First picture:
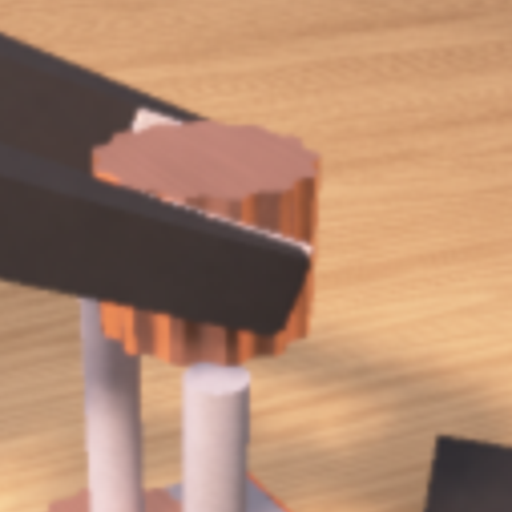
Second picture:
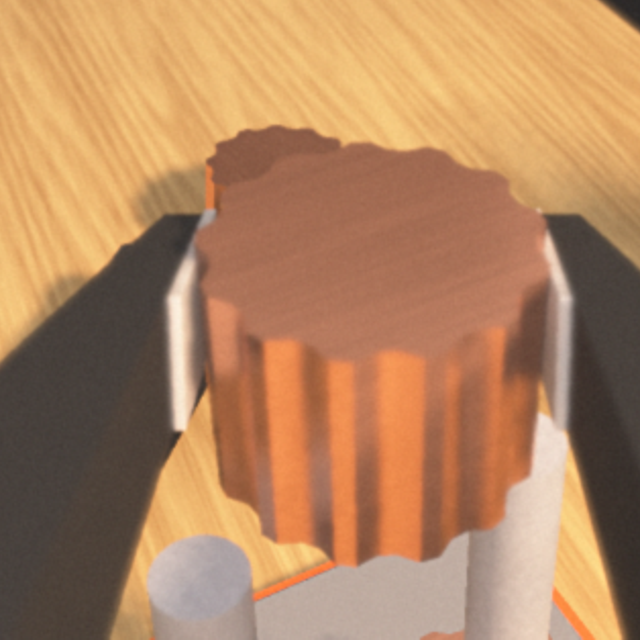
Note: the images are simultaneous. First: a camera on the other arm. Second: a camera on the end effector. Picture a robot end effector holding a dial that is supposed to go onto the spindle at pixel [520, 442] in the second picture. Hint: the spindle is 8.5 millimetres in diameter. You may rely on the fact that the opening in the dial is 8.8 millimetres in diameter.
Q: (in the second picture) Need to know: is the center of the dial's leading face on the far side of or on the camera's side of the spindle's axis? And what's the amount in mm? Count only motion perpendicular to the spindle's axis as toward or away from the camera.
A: Camera's side, 2 mm
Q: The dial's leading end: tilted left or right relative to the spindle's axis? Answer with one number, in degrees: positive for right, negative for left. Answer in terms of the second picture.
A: 0.0
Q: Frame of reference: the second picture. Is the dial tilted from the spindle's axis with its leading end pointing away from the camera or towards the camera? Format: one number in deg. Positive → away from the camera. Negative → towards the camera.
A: 0.0
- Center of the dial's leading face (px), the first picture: (206, 316)
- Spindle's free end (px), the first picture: (216, 377)
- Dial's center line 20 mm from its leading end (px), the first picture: (206, 173)
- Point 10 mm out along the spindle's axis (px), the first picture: (217, 305)
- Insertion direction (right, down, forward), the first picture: [-0.03, 0.84, 0.54]
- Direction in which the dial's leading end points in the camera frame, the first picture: [-0.03, 0.84, 0.54]
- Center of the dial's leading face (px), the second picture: (374, 436)
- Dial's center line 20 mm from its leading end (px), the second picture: (373, 260)
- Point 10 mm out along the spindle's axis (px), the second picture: (526, 360)
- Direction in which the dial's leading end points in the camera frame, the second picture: [0.00, 0.84, 0.55]
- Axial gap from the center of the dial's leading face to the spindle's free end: 2 mm
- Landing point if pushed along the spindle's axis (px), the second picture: (374, 451)
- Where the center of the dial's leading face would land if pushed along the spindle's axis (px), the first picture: (206, 329)
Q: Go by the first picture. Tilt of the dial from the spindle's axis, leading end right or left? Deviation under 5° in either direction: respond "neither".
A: neither
